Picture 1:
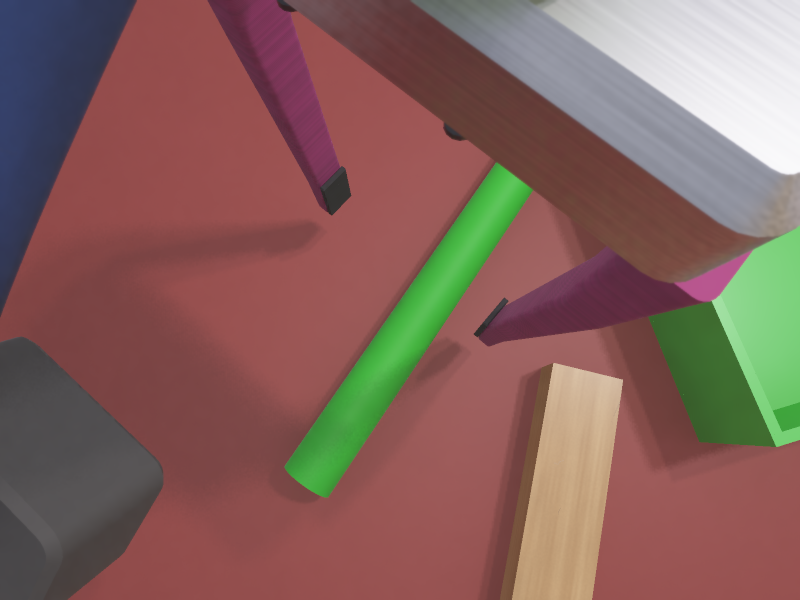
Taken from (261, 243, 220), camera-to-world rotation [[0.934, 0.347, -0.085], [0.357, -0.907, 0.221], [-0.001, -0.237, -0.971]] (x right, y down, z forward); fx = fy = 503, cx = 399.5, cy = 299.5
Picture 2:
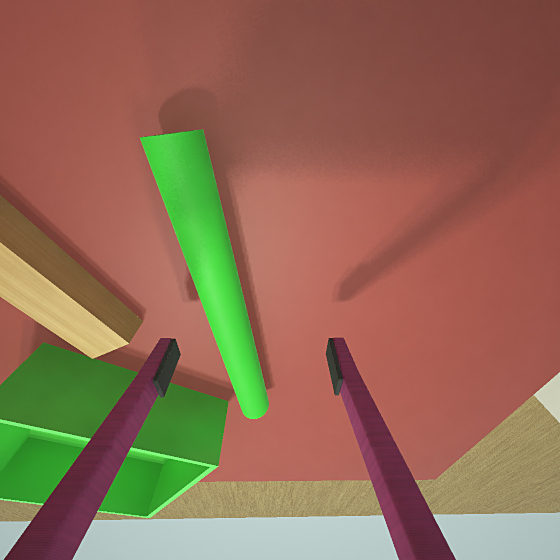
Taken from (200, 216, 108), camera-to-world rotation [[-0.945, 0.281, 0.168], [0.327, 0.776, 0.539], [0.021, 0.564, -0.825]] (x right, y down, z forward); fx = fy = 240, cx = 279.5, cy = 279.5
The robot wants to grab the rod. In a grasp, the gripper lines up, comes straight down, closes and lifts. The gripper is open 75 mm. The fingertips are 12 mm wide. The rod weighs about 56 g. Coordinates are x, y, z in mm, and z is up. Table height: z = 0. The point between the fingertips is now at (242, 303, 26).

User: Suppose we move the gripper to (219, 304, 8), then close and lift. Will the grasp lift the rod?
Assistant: No.
